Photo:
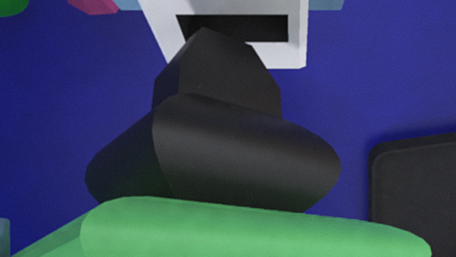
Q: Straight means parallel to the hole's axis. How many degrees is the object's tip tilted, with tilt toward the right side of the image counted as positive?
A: -4°
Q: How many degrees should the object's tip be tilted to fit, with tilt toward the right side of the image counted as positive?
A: 4°
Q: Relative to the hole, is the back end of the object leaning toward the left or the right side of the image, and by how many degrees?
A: Toward the right side, 4 degrees
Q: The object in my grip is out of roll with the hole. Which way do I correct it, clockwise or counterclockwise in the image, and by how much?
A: Counterclockwise, by 41°.
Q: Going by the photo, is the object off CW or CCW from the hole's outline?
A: It's off 41° CW.
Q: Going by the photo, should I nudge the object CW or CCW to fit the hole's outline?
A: Nudge it 41° CCW.
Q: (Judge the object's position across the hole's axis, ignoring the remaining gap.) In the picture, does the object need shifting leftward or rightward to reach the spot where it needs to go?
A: It needs shifting rightward.
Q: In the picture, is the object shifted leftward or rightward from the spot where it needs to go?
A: It's shifted leftward.
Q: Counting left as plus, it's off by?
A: 2.5 mm
